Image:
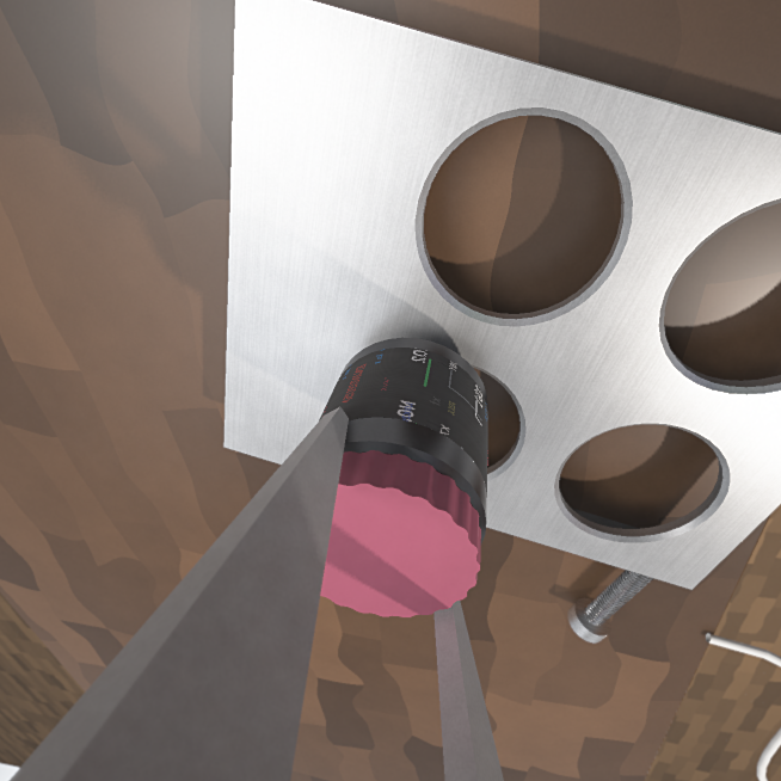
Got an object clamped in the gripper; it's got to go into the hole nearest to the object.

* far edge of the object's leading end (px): (401, 453)
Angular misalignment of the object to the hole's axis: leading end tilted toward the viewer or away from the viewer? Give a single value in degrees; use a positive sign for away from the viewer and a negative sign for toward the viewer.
-1
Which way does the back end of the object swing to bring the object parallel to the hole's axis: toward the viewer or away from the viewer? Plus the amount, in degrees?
toward, 1°
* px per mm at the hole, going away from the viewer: 1.9
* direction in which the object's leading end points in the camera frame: [0.16, -0.58, 0.80]
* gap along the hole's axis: 11.2 mm
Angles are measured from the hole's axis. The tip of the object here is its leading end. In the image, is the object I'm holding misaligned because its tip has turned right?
No
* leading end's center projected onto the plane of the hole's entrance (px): (415, 387)
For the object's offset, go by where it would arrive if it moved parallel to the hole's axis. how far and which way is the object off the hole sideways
15.1 mm left
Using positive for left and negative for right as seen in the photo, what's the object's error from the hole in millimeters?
+15.1 mm
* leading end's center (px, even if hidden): (411, 402)
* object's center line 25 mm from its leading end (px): (401, 444)
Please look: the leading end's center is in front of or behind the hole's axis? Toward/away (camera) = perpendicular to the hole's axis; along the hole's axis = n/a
in front
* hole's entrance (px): (443, 429)
